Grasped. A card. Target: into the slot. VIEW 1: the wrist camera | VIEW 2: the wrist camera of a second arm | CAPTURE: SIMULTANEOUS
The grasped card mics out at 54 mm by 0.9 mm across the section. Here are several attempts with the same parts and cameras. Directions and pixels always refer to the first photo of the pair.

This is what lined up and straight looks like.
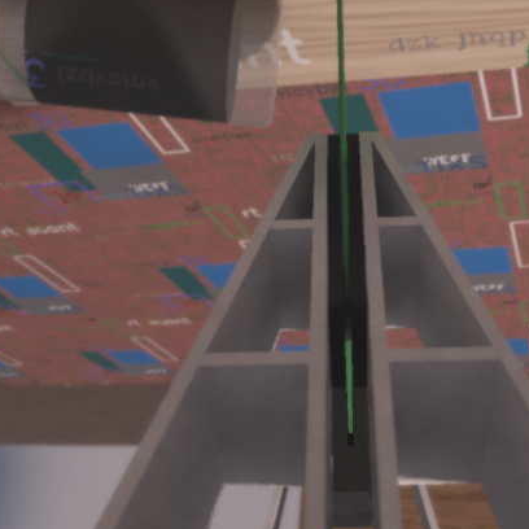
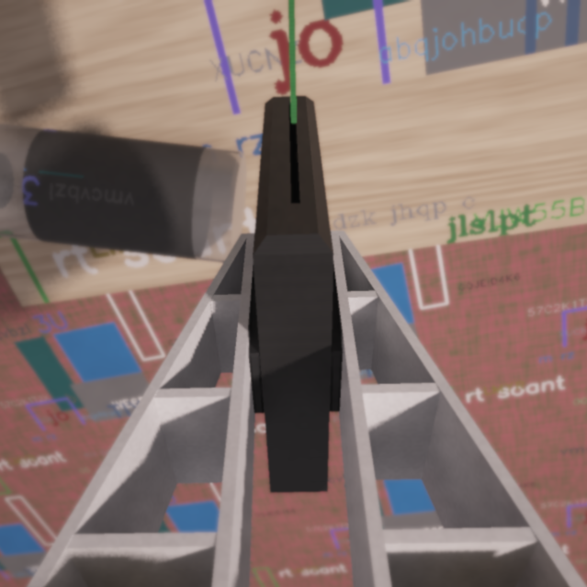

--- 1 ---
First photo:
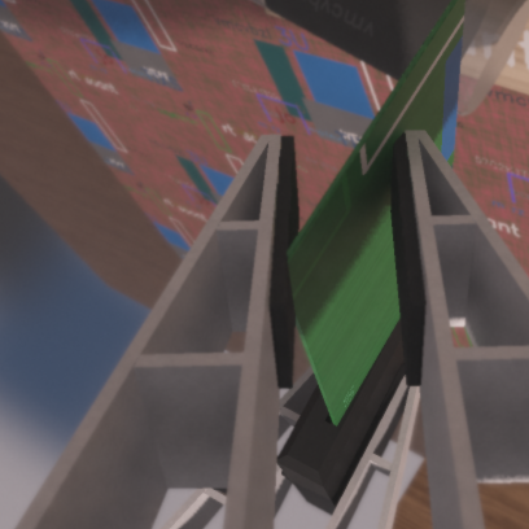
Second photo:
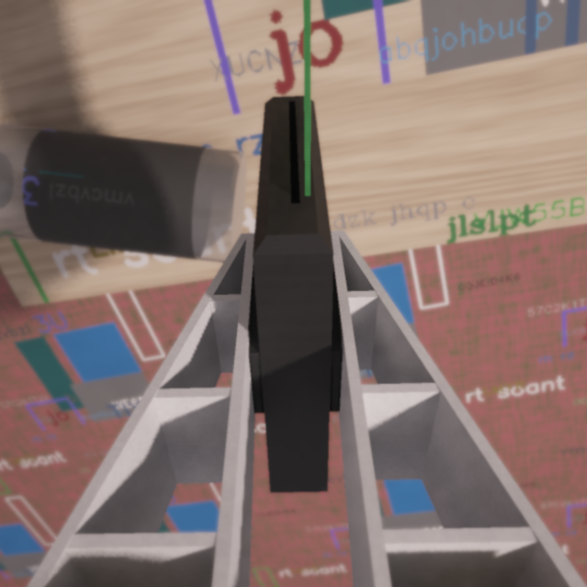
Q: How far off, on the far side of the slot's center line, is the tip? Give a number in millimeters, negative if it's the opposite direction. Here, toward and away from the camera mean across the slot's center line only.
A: -1.9
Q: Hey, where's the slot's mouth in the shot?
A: (382, 320)

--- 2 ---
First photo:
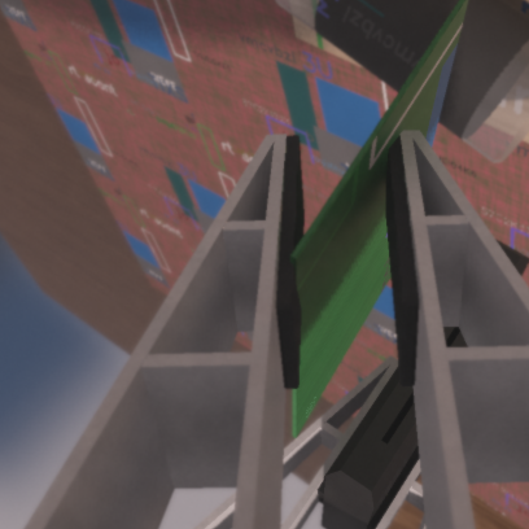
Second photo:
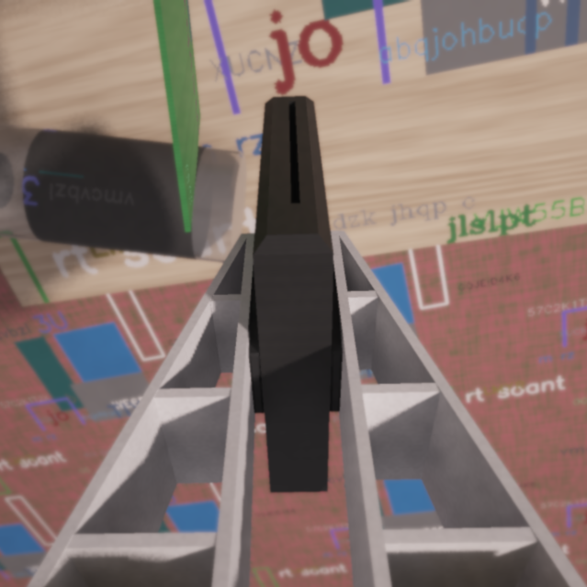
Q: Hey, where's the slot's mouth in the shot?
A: (446, 346)
